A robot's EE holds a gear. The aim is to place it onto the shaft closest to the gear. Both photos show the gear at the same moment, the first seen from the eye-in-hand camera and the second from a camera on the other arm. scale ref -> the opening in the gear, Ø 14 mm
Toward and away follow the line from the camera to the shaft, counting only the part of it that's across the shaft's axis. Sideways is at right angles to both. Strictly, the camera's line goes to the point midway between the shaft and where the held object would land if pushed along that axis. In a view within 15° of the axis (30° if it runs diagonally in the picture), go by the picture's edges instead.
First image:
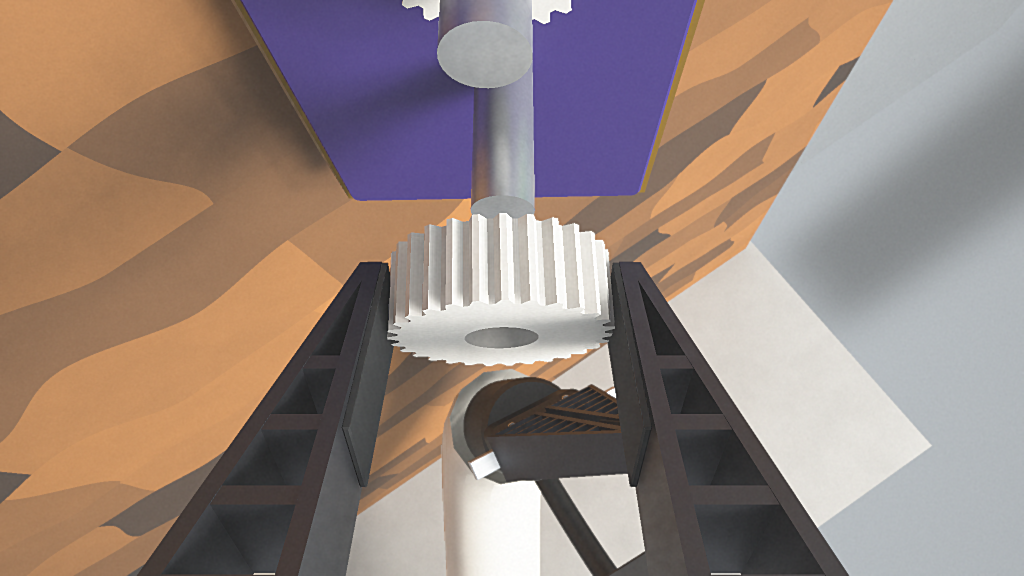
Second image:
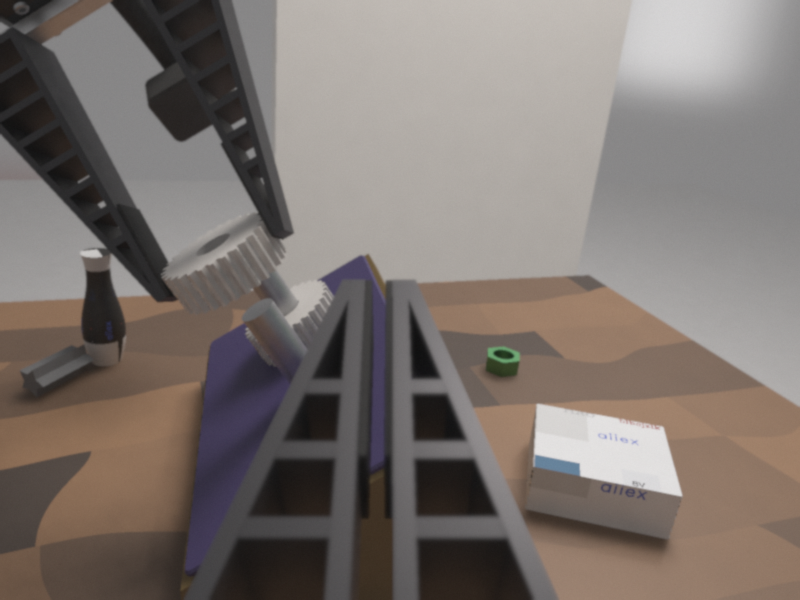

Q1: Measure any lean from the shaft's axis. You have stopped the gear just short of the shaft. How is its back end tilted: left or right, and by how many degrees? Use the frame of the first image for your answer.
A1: Right, 1.6°

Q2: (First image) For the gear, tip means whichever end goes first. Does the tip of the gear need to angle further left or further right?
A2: Further right

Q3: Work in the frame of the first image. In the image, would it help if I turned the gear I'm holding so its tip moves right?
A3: Yes

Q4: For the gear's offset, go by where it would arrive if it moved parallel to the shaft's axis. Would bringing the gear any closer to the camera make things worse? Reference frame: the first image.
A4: Yes

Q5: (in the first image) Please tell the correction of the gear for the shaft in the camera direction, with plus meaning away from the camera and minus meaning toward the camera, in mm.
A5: +3.4 mm

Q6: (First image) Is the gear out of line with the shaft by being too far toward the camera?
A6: Yes
